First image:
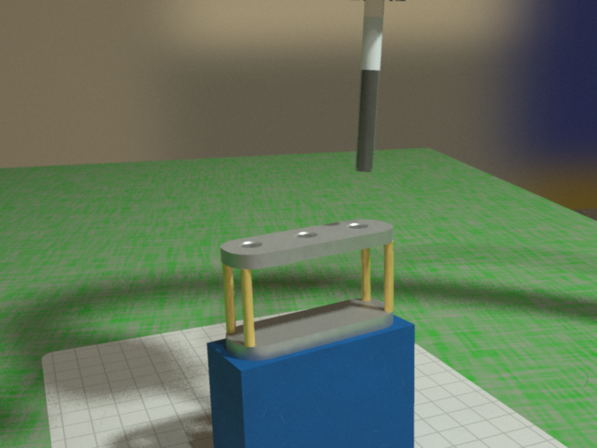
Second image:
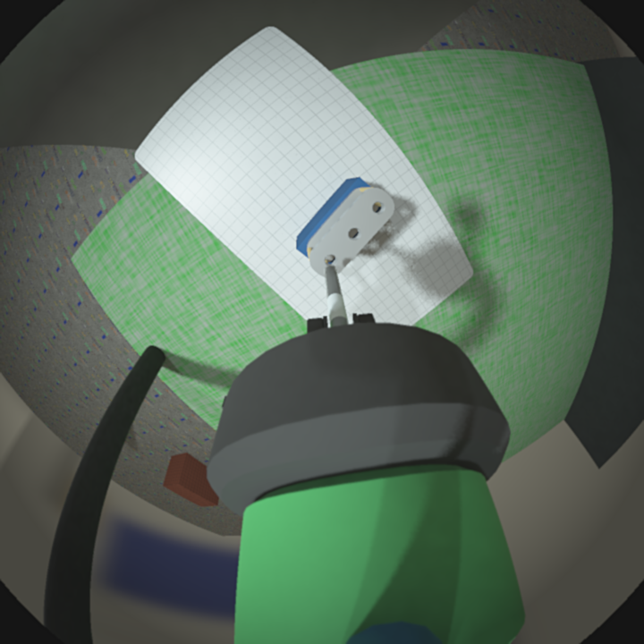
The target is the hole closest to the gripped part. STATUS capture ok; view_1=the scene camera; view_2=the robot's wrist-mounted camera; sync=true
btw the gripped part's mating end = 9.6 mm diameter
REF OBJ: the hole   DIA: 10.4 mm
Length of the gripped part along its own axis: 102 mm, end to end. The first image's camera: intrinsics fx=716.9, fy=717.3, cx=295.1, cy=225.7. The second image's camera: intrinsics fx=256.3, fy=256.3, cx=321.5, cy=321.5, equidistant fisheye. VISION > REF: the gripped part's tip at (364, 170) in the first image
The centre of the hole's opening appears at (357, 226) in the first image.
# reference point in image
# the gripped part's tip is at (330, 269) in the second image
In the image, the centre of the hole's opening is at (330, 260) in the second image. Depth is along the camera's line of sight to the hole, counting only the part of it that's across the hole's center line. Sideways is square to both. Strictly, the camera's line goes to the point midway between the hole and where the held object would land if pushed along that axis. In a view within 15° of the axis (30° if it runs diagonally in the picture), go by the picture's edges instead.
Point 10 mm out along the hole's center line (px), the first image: (357, 207)
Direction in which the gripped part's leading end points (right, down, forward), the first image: [-0.04, 0.98, 0.20]
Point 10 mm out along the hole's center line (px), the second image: (332, 263)
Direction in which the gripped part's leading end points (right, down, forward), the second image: [-0.03, -0.54, 0.84]
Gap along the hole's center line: 29.7 mm
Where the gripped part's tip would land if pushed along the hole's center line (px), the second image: (326, 259)
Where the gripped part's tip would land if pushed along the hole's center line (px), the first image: (364, 227)

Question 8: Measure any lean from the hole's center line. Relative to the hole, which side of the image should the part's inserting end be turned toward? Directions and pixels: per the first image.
Right

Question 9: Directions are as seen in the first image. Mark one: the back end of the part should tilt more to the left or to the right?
left

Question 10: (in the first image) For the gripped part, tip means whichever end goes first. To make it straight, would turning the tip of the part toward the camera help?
No

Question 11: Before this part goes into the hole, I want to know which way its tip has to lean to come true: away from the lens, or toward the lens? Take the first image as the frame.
Away from the lens

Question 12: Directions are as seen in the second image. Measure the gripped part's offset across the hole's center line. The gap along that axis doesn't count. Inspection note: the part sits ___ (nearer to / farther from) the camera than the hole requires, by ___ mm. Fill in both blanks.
Nearer to, 2.9 mm

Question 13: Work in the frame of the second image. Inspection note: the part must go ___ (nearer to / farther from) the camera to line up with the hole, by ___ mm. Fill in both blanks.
Farther from, 2.9 mm

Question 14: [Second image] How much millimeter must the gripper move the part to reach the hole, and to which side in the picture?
3.5 mm to the right

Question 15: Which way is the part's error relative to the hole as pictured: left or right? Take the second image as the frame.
Left
